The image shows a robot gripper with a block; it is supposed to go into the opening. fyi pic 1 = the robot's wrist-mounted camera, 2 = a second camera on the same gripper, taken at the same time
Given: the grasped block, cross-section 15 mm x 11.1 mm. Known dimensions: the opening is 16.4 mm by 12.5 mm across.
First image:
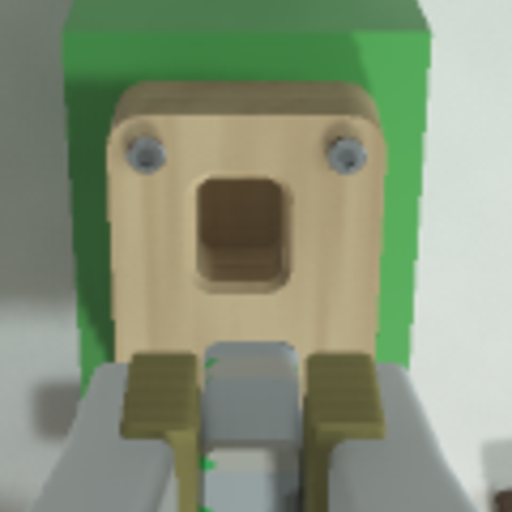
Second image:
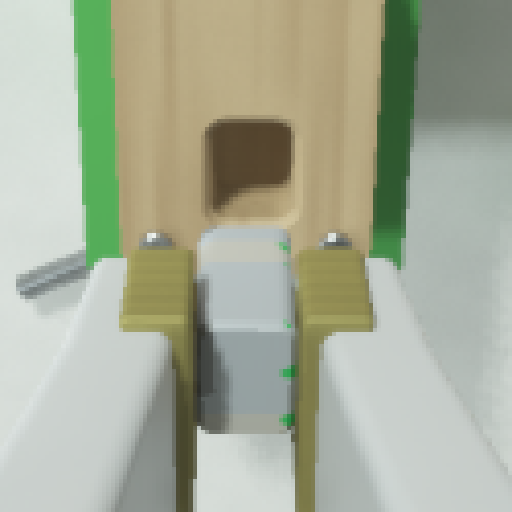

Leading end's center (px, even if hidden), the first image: (250, 393)
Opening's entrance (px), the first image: (239, 234)
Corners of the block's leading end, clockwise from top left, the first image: (209, 343), (291, 343), (289, 440), (210, 440)
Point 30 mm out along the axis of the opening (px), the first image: (238, 337)
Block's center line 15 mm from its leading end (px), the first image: (251, 465)
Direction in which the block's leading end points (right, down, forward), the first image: [0.00, -0.44, 0.90]
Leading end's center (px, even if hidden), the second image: (244, 276)
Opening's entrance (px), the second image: (252, 175)
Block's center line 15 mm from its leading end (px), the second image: (245, 345)
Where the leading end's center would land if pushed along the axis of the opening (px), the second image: (243, 150)
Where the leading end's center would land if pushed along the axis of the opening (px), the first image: (249, 260)
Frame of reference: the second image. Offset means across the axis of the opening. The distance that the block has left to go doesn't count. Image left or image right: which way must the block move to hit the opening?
Image right
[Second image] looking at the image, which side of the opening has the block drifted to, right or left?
left
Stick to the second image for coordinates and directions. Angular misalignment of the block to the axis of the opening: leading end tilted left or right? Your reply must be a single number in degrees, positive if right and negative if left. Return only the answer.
0
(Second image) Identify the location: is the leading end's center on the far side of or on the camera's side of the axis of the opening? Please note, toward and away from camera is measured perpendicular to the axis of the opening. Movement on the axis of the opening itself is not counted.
Camera's side
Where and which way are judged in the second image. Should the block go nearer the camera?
No
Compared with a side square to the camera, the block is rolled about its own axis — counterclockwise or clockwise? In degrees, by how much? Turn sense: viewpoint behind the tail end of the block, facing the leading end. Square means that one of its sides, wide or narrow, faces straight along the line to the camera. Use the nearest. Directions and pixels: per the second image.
1° clockwise
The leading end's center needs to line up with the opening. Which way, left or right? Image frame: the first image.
Left
